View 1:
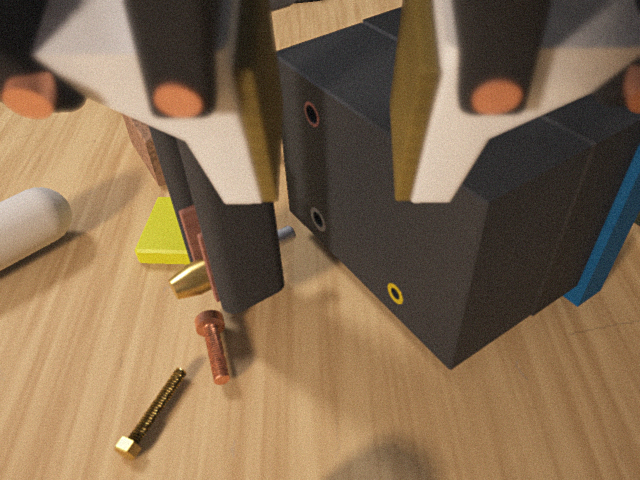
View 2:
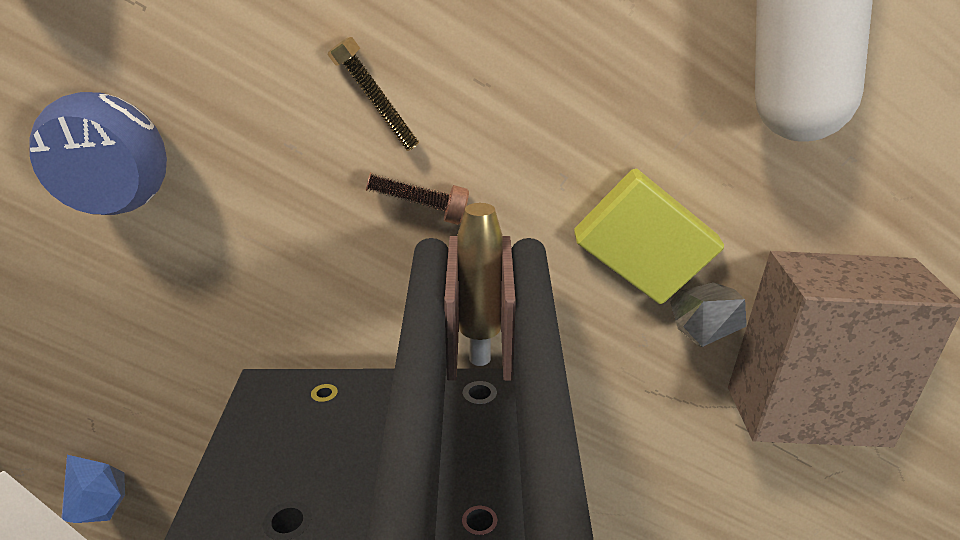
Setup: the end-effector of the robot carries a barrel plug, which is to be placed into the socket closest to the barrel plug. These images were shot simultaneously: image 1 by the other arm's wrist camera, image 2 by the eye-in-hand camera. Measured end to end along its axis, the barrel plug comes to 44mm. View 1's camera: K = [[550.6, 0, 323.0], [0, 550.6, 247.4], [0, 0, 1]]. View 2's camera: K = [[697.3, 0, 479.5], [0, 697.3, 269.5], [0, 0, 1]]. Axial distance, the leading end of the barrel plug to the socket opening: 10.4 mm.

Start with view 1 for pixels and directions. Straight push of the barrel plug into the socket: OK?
Yes. It's lined up and straight, so guide it straight in.
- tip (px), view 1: (292, 231)
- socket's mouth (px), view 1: (318, 219)
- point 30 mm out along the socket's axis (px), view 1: (242, 256)
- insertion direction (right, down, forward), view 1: [0.82, -0.42, 0.38]
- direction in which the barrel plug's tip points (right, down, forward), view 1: [0.83, -0.42, 0.37]
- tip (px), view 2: (480, 361)
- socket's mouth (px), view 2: (479, 392)
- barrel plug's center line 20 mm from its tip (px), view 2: (480, 297)
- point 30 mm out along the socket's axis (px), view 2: (479, 299)
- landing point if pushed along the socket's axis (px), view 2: (480, 392)
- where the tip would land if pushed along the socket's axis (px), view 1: (317, 219)
